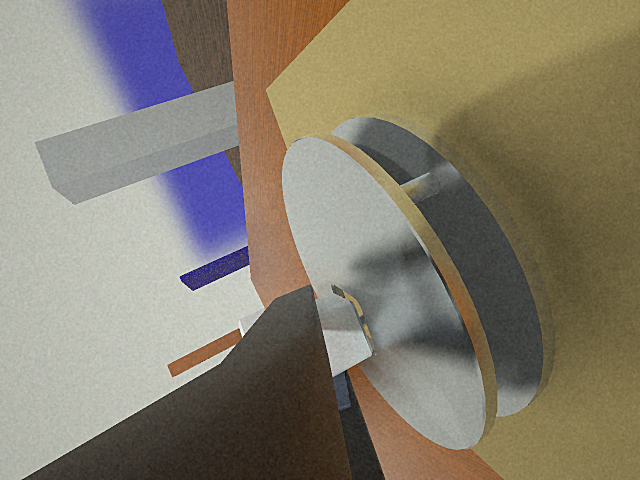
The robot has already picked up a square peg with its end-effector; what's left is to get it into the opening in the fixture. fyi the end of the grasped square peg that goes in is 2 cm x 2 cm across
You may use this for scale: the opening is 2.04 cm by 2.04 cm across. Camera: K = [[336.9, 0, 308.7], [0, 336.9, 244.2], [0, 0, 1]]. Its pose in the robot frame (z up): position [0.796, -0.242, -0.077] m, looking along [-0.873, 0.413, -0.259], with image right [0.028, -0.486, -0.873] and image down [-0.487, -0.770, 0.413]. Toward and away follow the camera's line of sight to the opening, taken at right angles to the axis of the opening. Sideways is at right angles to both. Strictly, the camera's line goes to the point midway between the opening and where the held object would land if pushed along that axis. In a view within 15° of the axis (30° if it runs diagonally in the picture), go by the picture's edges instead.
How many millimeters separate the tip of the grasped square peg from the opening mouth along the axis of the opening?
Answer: 0.4 mm
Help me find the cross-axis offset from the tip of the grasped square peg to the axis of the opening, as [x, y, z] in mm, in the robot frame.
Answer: [0.4, 0.8, 0.0]
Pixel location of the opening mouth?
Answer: (352, 317)
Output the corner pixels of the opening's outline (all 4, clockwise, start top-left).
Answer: (330, 283), (358, 302), (376, 355), (347, 329)
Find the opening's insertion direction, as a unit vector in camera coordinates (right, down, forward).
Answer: [0.87, -0.41, 0.26]
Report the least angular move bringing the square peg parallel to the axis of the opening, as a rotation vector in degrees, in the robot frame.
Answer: [1, 0, 0]
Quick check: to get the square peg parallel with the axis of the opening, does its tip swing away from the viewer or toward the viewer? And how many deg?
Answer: 0°
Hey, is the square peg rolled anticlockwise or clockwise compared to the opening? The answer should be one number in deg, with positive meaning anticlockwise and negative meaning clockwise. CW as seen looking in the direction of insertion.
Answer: 10
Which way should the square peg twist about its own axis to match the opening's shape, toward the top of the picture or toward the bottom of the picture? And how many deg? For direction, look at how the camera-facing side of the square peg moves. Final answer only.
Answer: Down, 10°
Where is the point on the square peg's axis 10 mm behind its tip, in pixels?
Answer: (326, 333)
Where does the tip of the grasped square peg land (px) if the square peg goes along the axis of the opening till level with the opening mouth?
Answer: (353, 319)
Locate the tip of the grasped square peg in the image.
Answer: (352, 320)
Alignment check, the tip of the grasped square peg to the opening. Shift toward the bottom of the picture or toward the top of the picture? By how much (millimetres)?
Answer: Up, 0.8 mm
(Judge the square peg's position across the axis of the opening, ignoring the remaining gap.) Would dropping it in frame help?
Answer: No
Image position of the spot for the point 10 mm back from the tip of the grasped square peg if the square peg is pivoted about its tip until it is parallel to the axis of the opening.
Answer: (327, 334)
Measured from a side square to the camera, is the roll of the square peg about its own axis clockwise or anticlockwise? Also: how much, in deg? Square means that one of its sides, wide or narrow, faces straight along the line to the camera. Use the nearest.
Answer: Clockwise, 23°
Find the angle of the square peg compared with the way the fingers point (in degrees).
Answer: 72°
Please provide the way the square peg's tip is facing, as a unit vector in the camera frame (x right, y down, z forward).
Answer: [0.88, -0.40, 0.25]
